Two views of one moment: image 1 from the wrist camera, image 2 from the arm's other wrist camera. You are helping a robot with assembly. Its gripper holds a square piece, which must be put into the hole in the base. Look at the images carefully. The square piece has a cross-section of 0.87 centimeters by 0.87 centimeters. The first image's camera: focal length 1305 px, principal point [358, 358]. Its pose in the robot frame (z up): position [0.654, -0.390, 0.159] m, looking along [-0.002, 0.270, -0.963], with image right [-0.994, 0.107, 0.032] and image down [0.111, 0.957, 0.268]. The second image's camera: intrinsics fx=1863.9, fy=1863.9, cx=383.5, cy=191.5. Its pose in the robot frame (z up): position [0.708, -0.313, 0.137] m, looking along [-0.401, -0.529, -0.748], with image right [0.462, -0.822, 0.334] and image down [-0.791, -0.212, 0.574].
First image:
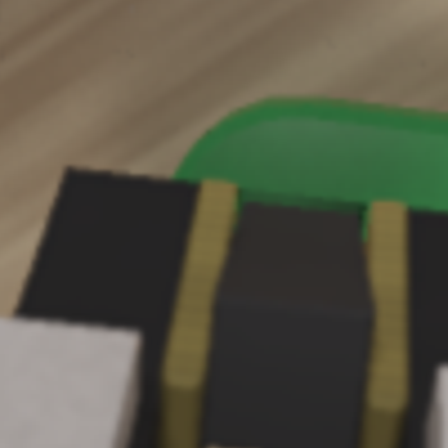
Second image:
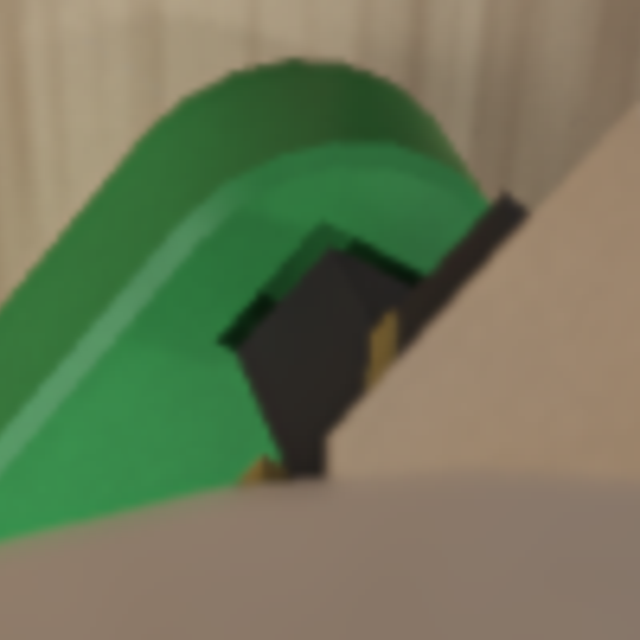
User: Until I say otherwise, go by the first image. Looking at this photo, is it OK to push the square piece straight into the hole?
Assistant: Yes. It's lined up and straight, so guide it straight in.
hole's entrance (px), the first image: [295, 258]
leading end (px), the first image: [295, 262]
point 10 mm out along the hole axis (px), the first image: [293, 286]
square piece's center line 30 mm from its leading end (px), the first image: [287, 369]
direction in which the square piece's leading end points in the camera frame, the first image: [-0.03, -0.27, 0.96]
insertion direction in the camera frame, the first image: [-0.03, -0.27, 0.96]
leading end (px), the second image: [334, 322]
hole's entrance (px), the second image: [329, 312]
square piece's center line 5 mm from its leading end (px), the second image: [362, 377]
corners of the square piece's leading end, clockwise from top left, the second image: [328, 241], [433, 295], [340, 398], [232, 349]
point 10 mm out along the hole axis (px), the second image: [385, 425]
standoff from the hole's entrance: 1.0 mm
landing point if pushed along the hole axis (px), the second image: [328, 311]
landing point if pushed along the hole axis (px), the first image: [295, 259]
